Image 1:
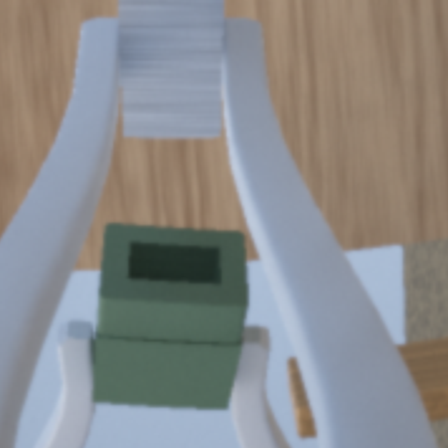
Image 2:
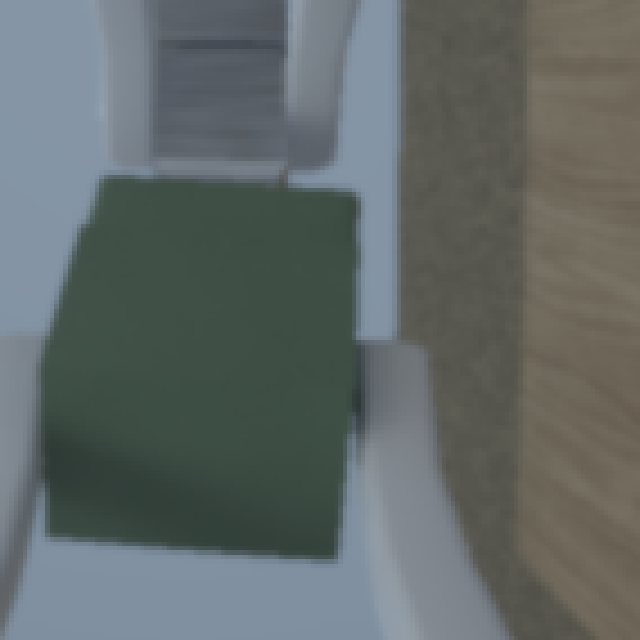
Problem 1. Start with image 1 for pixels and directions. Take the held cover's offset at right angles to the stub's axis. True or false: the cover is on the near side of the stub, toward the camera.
True
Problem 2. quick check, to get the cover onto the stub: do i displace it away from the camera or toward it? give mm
away from the camera, 9 mm
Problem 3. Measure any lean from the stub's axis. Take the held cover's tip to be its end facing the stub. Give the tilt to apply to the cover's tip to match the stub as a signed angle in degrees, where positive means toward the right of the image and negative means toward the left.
-5°
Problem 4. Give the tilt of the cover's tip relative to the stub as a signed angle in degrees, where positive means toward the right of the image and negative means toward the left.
+5°
